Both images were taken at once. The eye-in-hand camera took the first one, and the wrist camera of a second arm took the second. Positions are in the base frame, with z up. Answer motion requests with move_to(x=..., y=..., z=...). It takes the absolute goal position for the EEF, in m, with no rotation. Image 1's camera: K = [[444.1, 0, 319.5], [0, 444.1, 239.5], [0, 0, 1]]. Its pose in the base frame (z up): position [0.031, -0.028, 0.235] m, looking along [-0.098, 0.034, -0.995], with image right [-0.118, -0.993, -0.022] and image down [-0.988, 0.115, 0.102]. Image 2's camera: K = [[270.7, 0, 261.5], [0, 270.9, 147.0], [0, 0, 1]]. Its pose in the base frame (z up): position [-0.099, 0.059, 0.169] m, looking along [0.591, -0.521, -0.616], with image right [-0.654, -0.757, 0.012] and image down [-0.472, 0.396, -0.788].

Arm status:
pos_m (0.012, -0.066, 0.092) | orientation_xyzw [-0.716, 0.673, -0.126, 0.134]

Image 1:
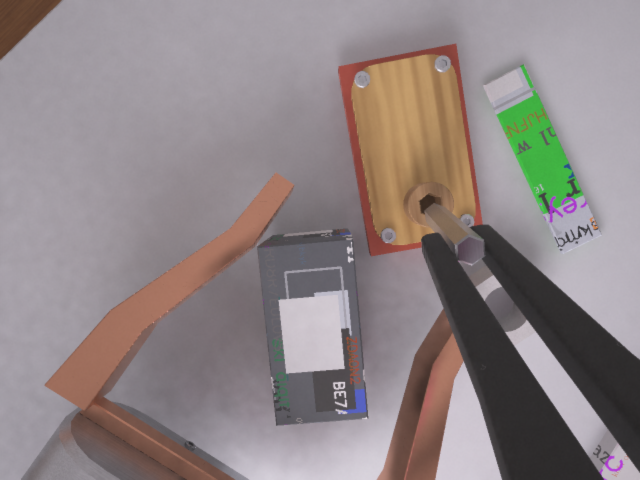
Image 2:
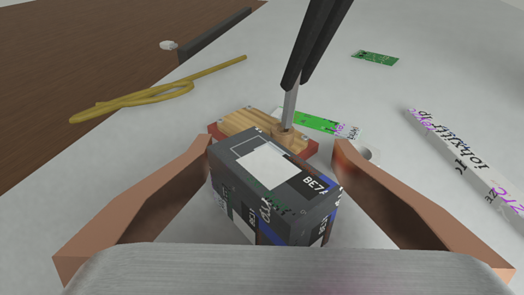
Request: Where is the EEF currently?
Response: (0.012, -0.066, 0.092)
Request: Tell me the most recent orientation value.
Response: [-0.716, 0.673, -0.126, 0.134]
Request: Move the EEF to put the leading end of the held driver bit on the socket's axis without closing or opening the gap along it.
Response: move_to(x=0.016, y=-0.066, z=0.092)
